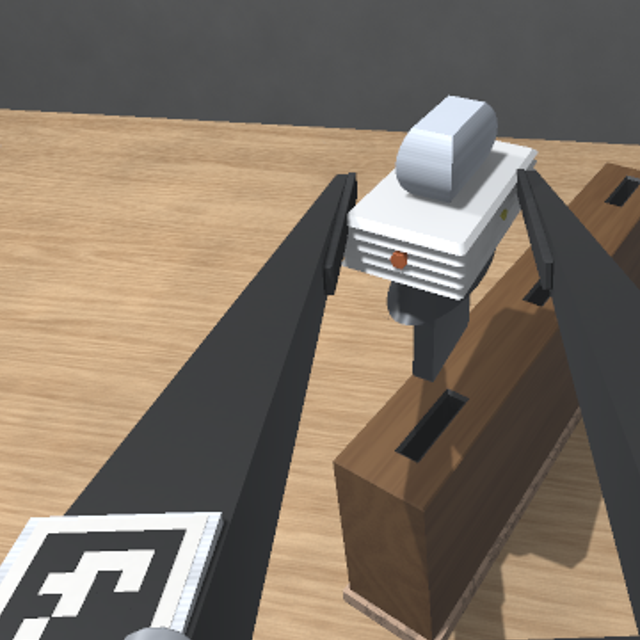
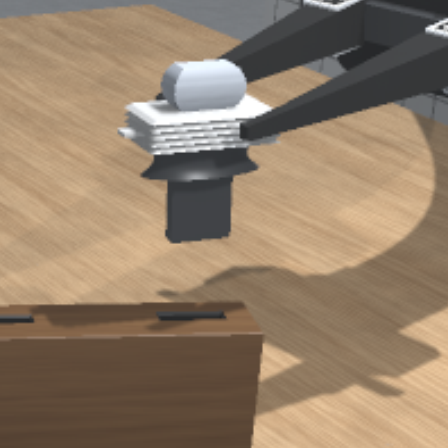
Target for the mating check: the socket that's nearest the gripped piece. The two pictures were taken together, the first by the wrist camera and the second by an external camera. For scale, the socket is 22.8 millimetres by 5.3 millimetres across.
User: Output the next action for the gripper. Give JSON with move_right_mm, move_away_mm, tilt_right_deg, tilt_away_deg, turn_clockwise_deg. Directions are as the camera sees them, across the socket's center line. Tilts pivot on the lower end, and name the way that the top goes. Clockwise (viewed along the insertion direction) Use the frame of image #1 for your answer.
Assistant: {"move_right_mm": -3.0, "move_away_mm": 3.4, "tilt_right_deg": -4, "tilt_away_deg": 0, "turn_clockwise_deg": 10}
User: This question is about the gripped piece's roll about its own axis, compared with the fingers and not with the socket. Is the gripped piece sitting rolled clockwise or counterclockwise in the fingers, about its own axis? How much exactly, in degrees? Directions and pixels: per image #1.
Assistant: Clockwise, 24.3°
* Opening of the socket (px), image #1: [433, 423]
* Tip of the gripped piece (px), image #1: [442, 350]
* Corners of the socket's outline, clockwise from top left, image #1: [448, 391], [464, 399], [417, 458], [399, 450]
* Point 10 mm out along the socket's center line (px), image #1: [432, 395]
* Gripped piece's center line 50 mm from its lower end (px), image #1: [448, 167]
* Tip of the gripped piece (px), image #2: [197, 238]
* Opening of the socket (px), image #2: [191, 315]
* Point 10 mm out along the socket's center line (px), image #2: [193, 289]
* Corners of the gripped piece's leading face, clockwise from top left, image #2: [167, 239], [222, 233], [228, 237], [172, 243]
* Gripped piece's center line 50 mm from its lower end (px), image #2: [203, 99]
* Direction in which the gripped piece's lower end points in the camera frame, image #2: [-0.01, 0.95, 0.33]
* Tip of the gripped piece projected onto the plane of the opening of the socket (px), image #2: [191, 310]
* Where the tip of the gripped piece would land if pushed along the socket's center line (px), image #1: [445, 433]
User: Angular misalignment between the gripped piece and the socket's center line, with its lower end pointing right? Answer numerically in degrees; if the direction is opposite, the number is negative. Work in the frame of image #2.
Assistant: 2.9
